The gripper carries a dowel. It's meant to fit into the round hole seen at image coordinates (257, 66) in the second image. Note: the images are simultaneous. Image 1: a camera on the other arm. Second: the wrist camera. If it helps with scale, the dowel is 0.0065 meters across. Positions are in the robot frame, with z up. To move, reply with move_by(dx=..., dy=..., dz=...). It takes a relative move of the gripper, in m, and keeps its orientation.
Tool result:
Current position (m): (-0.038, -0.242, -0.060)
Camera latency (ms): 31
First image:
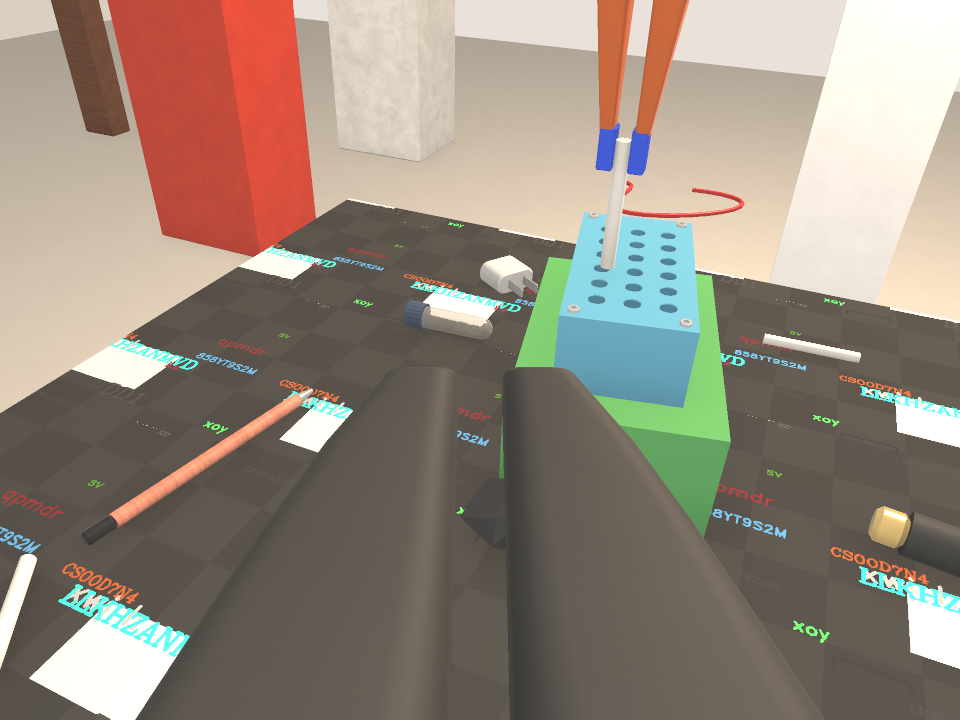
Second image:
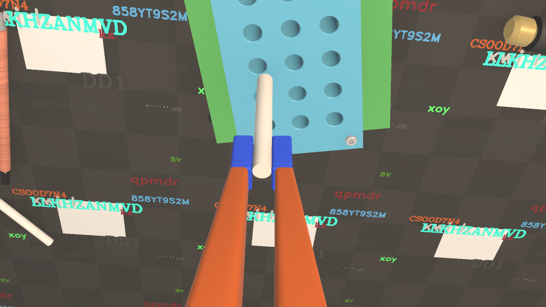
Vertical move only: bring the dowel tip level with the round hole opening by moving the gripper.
move_by(dx=0.000, dy=0.000, dz=-0.004)

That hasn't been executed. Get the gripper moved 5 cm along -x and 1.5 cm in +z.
move_by(dx=-0.050, dy=0.000, dz=0.015)
